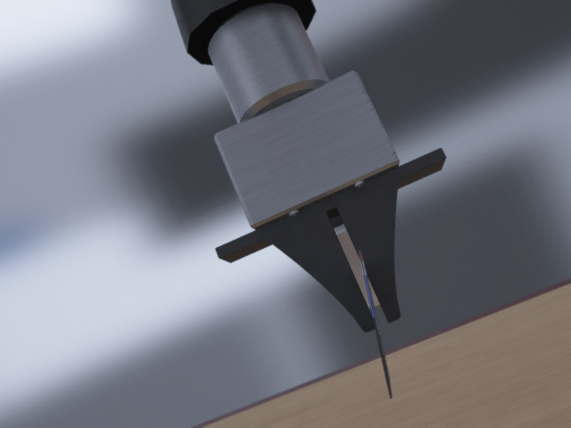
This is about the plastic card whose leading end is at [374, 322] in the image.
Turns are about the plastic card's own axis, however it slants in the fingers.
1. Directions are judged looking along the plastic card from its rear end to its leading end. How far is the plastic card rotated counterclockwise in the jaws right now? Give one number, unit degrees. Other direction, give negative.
+12
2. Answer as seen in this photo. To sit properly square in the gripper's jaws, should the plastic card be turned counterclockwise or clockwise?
counterclockwise
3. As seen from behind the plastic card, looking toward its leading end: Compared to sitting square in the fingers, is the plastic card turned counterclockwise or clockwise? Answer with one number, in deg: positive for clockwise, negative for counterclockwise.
-12
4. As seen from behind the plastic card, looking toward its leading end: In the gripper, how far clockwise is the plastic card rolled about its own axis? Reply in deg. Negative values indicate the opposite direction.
-12
